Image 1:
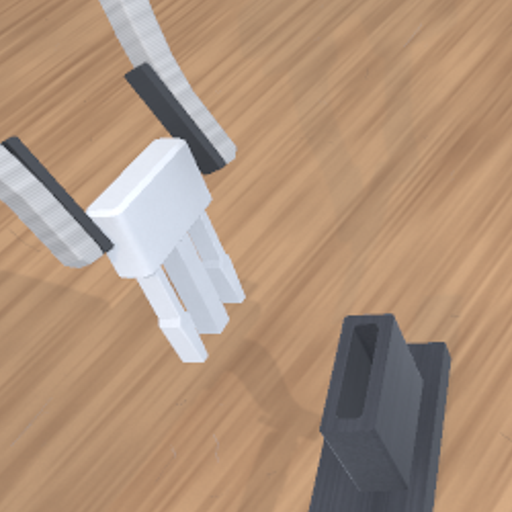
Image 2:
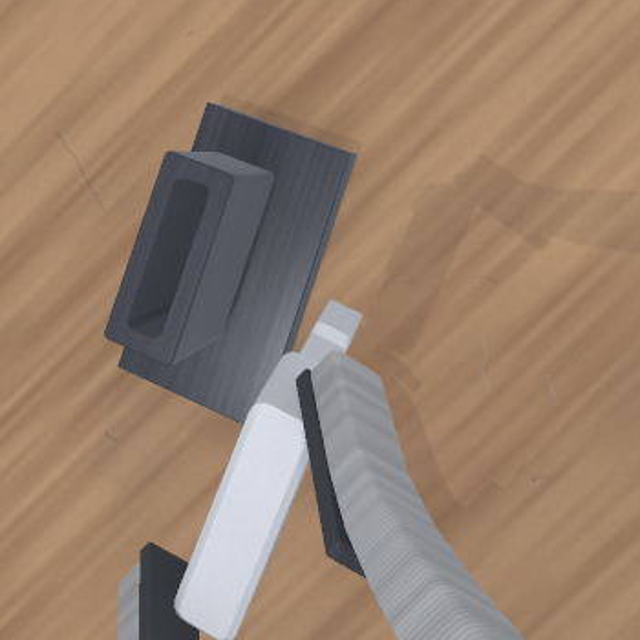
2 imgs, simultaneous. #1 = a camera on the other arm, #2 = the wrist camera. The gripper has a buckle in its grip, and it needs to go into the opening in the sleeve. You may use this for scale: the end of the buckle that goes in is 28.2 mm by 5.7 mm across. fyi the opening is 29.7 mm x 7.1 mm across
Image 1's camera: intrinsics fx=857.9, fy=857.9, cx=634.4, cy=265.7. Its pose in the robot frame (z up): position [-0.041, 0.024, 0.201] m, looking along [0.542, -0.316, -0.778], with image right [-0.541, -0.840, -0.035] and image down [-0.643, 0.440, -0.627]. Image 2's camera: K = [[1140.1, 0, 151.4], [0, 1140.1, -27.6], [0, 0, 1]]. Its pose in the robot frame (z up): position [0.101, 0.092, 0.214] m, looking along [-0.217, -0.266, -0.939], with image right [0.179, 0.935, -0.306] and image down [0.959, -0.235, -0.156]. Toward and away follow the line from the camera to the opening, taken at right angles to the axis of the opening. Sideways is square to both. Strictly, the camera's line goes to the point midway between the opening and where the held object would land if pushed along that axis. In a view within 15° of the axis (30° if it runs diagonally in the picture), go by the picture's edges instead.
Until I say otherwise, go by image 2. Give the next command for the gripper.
Tilt the buckle's back end 3° right and 13° up in the image, pivoting on its tip. Twist it 5° counterclockwise, as seen from its back end. Shift the buckle 30.0 mm left and 16.8 mm up in the image. Then push it straight in.

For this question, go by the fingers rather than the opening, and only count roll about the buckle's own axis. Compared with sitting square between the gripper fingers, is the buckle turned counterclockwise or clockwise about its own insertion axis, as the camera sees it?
Counterclockwise
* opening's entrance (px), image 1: (358, 369)
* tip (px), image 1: (215, 328)
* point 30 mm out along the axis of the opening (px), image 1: (322, 303)
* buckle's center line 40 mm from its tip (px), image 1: (150, 199)
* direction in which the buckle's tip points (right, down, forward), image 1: [0.07, 0.78, 0.62]
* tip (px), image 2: (318, 374)
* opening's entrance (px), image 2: (168, 257)
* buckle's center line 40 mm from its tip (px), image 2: (256, 497)
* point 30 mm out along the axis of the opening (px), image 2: (113, 271)
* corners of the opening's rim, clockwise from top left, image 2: (176, 173), (211, 187), (159, 341), (124, 326)
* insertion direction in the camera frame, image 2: [0.31, 0.16, 0.94]
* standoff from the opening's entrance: 14.3 mm
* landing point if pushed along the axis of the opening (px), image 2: (332, 360)
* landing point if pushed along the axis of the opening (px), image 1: (237, 358)

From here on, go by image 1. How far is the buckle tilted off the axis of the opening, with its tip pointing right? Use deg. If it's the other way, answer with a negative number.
-6

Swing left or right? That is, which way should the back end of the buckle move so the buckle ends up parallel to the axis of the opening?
left
